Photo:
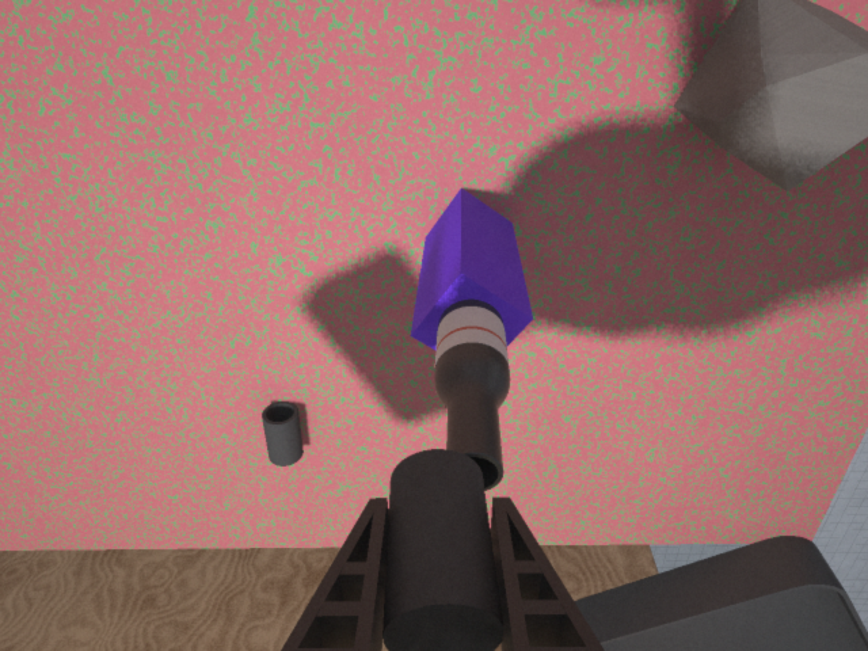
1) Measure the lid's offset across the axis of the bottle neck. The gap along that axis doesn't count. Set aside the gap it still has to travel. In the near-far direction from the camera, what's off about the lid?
It's too near the camera.
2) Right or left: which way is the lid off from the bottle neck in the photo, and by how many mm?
Left, 7 mm
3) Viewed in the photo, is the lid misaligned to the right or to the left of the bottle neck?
Left
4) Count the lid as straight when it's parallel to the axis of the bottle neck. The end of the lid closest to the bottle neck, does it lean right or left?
It leans left.
